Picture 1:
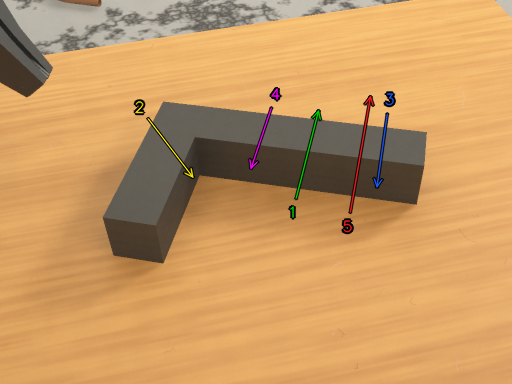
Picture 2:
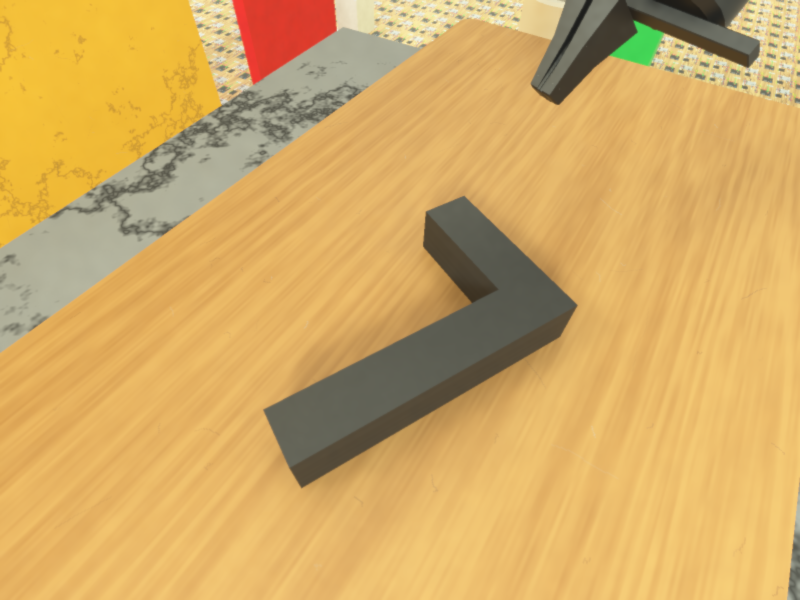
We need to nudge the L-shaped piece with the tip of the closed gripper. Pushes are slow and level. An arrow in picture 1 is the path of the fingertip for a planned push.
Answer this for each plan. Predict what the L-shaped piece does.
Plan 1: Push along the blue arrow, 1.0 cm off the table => It slides, and turns clockwise by about 25° (seen from above).
